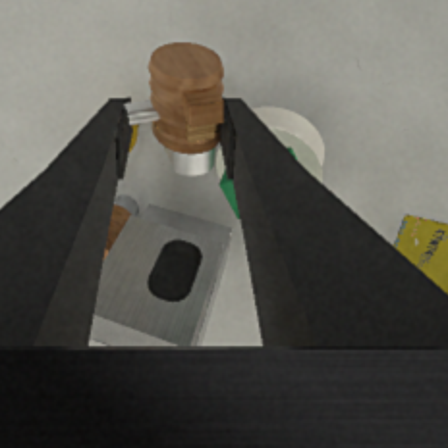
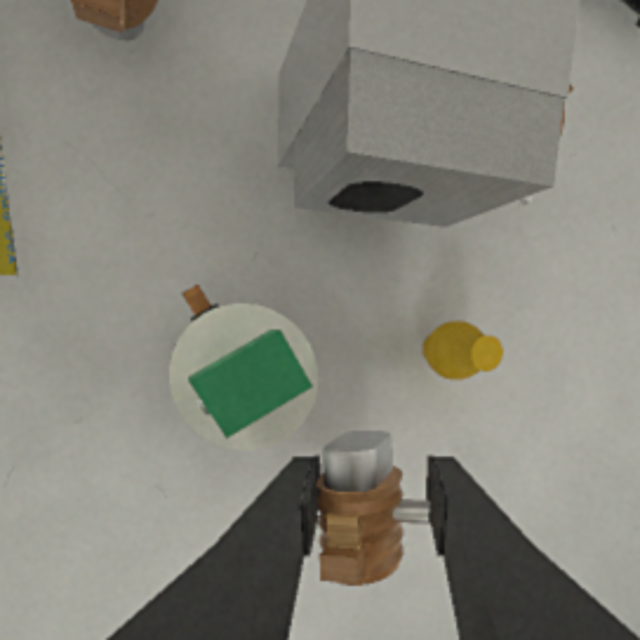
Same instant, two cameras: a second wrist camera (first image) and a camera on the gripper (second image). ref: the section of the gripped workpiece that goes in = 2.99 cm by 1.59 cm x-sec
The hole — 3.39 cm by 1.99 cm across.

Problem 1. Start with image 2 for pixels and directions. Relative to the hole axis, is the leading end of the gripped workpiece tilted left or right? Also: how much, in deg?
left, 5°
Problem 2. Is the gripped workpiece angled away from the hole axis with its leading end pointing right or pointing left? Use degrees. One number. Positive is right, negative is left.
-5
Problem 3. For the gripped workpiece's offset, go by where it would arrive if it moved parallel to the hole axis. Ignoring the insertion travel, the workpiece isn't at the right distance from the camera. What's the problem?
It's too far from the camera.
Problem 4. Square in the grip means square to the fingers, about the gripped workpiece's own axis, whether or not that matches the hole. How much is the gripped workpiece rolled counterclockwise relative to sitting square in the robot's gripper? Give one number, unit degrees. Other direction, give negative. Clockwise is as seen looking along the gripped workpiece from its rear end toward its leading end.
+15
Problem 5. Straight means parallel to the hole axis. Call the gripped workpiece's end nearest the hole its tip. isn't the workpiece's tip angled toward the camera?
yes
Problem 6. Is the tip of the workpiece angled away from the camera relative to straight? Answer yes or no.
no
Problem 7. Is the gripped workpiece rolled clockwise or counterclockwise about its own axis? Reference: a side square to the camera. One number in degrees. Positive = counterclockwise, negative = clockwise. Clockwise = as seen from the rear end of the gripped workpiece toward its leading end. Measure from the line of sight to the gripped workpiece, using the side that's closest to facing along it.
+17
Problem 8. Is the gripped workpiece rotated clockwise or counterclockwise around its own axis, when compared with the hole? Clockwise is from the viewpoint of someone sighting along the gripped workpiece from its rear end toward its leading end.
counterclockwise
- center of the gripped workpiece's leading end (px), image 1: (187, 152)
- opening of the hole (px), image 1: (175, 268)
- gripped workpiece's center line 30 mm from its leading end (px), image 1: (185, 83)
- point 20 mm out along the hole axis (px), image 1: (178, 238)
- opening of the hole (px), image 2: (373, 199)
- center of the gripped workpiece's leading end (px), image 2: (358, 440)
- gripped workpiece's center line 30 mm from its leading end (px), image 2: (361, 534)
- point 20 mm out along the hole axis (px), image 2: (369, 278)
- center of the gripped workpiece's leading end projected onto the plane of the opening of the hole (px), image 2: (370, 201)
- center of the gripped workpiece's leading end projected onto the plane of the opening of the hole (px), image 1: (177, 264)
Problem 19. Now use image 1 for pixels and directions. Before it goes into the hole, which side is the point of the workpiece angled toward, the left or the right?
It's angled toward the right.
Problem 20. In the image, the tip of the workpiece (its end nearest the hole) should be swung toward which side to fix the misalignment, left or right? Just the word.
left
